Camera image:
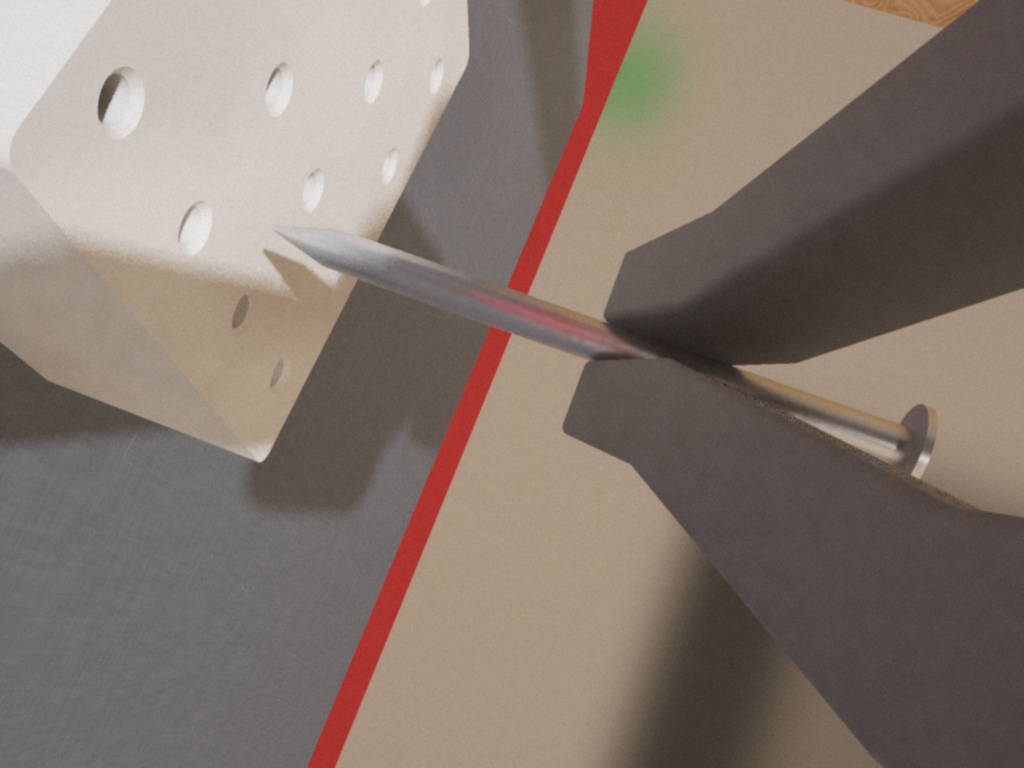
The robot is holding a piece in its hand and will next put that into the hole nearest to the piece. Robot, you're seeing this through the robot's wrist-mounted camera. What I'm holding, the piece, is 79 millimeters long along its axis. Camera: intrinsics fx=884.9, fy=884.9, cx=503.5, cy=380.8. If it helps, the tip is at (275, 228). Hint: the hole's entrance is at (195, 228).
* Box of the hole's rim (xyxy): [182, 208, 207, 249]
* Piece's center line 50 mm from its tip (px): (666, 365)
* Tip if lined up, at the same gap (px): (265, 253)
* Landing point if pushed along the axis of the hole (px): (205, 204)
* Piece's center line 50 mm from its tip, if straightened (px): (667, 364)
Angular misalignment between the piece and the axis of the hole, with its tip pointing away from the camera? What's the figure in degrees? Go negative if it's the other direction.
-1.5
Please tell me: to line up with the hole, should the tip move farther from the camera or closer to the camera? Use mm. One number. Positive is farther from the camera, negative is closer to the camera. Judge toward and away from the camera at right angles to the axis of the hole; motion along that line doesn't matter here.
-0.6
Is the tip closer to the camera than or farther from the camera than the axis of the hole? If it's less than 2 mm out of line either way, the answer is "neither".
neither
